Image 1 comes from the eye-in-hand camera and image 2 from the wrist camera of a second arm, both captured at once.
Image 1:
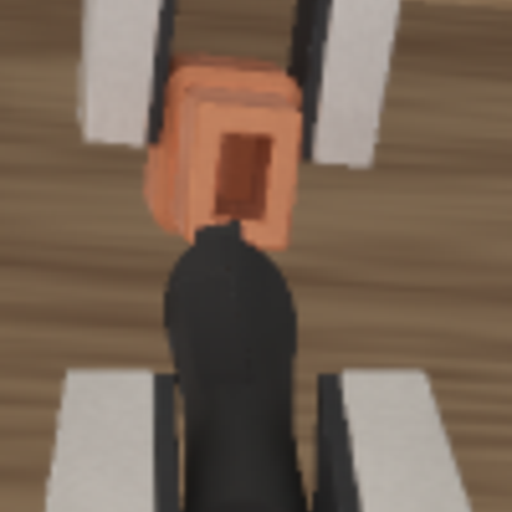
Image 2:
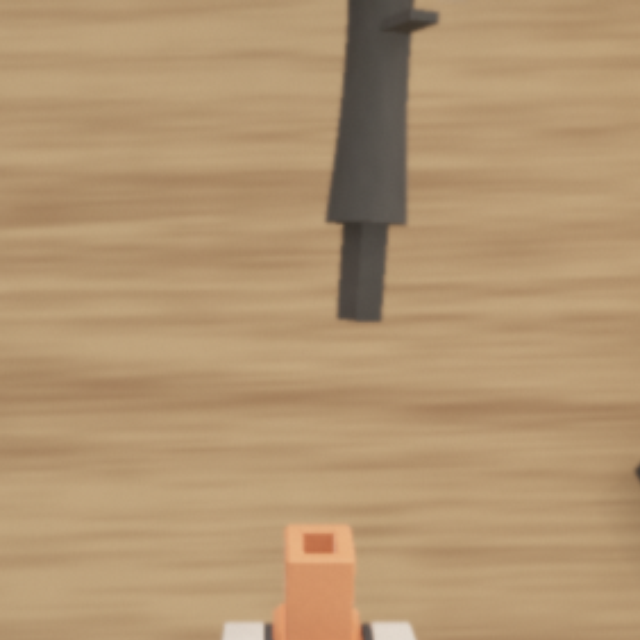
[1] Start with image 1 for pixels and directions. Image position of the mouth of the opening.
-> (243, 178)
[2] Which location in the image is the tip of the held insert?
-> (225, 260)
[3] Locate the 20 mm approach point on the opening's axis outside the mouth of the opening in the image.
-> (273, 219)
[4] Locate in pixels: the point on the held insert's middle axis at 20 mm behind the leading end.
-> (235, 374)
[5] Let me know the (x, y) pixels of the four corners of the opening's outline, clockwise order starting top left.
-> (222, 133), (273, 138), (264, 222), (213, 217)
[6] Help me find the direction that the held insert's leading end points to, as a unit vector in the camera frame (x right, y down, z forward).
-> [-0.02, -0.47, 0.88]
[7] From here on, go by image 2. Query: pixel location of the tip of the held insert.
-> (358, 321)
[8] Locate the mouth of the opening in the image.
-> (319, 541)
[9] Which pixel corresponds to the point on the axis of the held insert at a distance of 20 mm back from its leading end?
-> (371, 141)
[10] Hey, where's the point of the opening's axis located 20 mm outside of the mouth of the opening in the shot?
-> (322, 391)
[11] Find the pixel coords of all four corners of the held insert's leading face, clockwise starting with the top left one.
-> (336, 319), (361, 320), (381, 322), (355, 321)
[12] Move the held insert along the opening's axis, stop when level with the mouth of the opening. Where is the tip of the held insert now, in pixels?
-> (350, 535)
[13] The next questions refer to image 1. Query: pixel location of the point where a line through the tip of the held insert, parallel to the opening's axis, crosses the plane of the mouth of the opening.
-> (190, 197)
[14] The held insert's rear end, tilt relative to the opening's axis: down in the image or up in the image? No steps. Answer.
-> Down
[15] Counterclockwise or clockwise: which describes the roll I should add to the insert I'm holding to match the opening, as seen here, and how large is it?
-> Clockwise, 19°.
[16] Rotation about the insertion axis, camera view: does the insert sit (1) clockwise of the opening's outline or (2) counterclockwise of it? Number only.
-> 2
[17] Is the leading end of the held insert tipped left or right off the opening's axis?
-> Right
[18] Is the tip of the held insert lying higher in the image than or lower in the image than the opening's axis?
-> Lower
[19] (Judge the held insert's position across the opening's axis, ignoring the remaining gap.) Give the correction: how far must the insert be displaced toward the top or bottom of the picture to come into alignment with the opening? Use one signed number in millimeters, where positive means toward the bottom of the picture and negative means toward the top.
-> -1.6 mm
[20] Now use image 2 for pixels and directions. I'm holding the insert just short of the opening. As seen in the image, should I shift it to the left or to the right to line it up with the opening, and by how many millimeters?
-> To the left, 4.1 mm
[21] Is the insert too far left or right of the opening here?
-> right
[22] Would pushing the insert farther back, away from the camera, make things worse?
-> Yes
